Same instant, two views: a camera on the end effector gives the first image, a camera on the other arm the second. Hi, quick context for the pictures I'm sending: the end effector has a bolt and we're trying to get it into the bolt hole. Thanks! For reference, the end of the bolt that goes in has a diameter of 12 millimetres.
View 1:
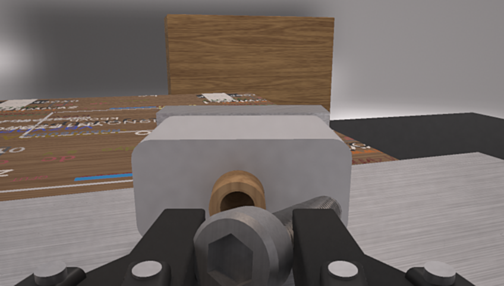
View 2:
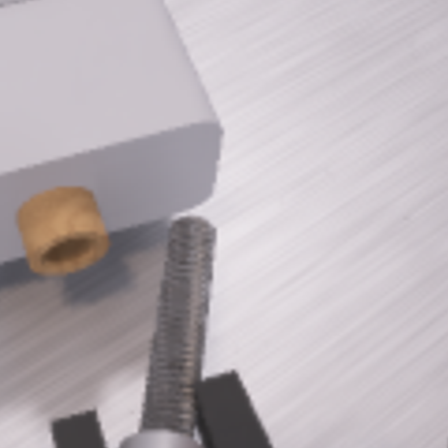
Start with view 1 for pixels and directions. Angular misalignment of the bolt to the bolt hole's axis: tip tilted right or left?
Right

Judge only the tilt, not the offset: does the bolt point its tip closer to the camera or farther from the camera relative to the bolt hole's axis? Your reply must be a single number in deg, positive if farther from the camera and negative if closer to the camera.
21

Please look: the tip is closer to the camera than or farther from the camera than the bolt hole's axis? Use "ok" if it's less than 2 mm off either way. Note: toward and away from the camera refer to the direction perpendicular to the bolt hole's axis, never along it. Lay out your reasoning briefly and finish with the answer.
View 1: tip at (325, 212), bolt hole at (237, 209)
View 2: tip at (193, 230), bolt hole at (69, 254)
Let g be the gap along the axis, d the offset away from view 1's camera, and s the offset to the right in view 1
s ≈ 30.4 mm
In view 1 it looks -0.5 mm out along the axis: 0.4 g + 0.88 d - 0.24 s = -0.5
In view 2 it looks 3.8 mm out along the axis: 0.89 g + 0.45 d - 0.06 s = 3.8
Solving: g = 3.1 mm, d = 6.3 mm
So: Farther
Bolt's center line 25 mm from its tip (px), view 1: (304, 223)
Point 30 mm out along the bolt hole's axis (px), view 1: (234, 251)
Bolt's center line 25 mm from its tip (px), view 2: (183, 309)
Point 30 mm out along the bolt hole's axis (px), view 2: (105, 364)
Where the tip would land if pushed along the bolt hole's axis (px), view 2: (189, 221)
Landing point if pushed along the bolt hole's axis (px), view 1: (324, 209)
